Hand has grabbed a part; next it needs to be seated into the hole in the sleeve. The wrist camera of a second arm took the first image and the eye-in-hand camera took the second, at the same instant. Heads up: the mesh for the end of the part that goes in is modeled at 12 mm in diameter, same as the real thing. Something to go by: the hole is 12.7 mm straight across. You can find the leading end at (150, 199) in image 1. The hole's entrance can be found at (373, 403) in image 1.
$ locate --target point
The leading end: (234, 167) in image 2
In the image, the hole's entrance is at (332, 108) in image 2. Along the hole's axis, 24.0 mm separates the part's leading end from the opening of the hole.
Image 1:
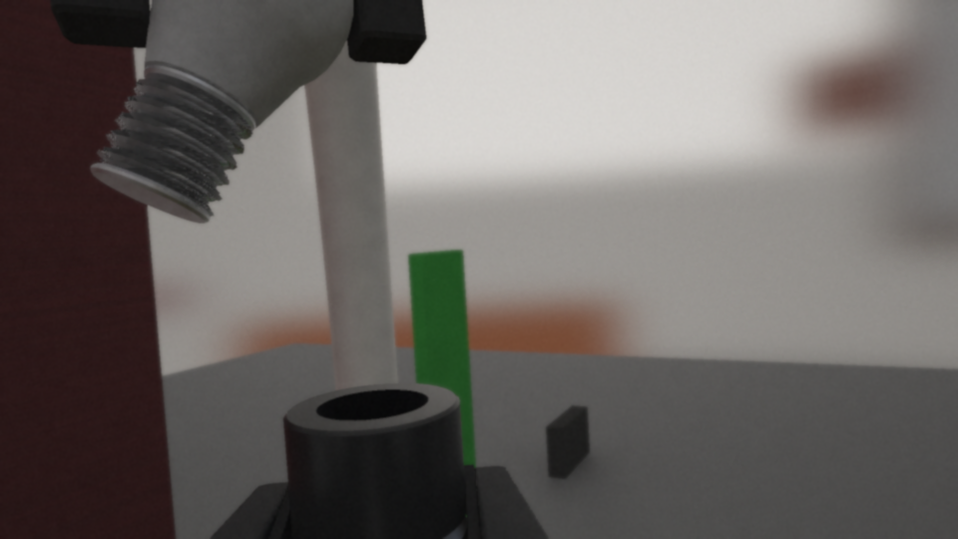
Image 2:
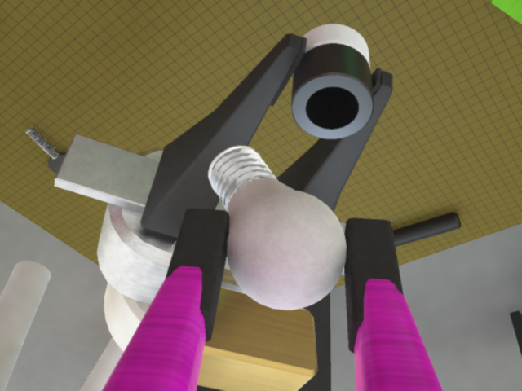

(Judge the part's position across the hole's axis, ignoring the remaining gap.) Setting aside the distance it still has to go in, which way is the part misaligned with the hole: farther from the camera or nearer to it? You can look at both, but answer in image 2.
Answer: Nearer

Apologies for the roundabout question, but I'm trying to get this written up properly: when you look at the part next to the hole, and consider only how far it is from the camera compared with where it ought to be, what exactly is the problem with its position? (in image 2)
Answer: It's too close to the camera

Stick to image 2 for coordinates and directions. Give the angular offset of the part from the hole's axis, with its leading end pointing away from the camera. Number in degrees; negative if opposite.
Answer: 7

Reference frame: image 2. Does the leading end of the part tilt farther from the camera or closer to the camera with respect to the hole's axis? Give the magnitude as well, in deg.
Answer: Farther, 7 deg

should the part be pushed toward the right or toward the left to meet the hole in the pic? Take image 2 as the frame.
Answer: toward the right

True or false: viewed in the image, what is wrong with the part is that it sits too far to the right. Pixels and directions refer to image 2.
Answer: False
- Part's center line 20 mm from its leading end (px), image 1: (236, 34)
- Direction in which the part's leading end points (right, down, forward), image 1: [-0.34, 0.91, -0.23]
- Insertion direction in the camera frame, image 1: [0.06, 1.00, 0.06]
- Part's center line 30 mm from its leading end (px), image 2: (298, 268)
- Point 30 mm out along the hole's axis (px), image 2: (333, 200)
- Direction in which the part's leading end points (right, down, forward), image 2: [-0.40, -0.60, 0.69]
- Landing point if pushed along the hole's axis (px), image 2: (245, 98)
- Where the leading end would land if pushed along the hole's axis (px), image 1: (171, 433)
